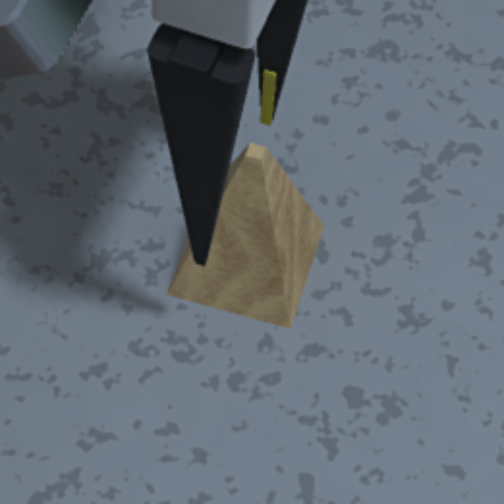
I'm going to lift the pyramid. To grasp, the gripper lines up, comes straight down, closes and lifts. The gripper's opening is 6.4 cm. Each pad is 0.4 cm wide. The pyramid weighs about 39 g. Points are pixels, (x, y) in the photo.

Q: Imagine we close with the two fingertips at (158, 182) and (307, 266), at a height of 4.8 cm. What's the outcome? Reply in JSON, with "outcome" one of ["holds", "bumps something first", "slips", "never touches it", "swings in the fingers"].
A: {"outcome": "never touches it"}
